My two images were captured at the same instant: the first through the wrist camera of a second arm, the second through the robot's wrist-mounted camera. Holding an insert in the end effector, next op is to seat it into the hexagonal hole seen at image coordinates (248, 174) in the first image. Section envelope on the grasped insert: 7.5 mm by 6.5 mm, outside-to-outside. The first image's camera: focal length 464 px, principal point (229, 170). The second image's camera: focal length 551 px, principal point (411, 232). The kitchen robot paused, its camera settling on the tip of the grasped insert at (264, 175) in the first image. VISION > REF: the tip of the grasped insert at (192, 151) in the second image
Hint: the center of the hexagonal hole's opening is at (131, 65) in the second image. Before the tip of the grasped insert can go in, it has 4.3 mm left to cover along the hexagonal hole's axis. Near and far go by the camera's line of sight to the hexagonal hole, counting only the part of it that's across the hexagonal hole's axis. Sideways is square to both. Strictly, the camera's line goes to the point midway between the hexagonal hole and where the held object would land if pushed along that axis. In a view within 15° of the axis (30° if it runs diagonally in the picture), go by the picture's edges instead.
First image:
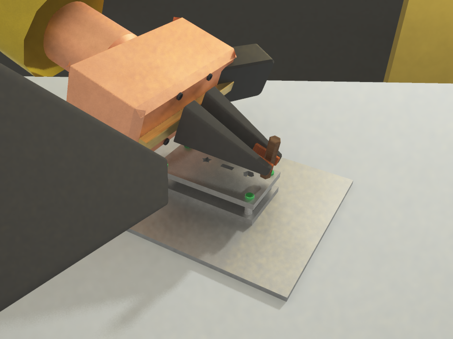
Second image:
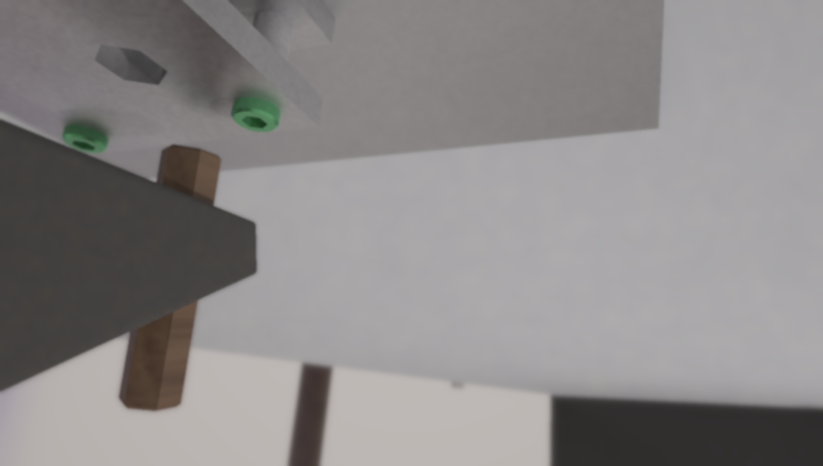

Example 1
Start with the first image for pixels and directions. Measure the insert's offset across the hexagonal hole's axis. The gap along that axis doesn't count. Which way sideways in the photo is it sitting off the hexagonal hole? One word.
right
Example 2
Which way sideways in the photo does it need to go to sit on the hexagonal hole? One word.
left
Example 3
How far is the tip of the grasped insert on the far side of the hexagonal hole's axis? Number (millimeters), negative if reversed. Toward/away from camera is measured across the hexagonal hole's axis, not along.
-6.0
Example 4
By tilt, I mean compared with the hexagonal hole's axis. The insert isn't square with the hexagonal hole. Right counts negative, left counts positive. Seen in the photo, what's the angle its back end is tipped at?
-7°
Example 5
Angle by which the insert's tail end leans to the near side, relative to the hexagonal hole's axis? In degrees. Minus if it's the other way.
10
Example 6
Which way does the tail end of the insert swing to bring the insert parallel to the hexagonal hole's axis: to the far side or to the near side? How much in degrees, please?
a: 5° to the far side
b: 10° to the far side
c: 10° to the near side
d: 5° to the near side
b
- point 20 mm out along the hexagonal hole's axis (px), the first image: (250, 148)
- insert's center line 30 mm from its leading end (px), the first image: (274, 141)
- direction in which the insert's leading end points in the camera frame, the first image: [-0.14, 0.69, 0.71]
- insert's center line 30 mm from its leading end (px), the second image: (151, 388)
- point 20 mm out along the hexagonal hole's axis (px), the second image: (83, 239)
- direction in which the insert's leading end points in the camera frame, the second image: [0.13, -0.99, 0.09]
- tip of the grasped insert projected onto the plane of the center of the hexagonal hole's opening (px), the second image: (199, 121)
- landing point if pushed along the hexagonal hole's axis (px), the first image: (264, 181)
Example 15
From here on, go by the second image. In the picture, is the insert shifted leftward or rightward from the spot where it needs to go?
It's shifted rightward.
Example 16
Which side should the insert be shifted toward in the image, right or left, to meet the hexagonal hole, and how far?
Left, 8.5 mm
